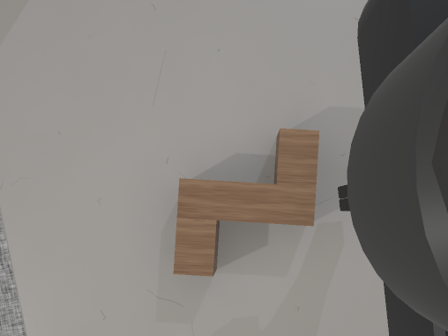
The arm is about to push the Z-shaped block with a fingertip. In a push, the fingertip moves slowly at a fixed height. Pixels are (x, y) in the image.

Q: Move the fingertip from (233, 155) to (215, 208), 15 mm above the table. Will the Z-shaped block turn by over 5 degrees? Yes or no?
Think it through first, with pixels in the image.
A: In the image, it goes mostly down.
The center of mass is at (246, 202).
The push's line passes left of the center of mass.
Pushing down, left of the center of mass, turns it counterclockwise.
Answer: Yes
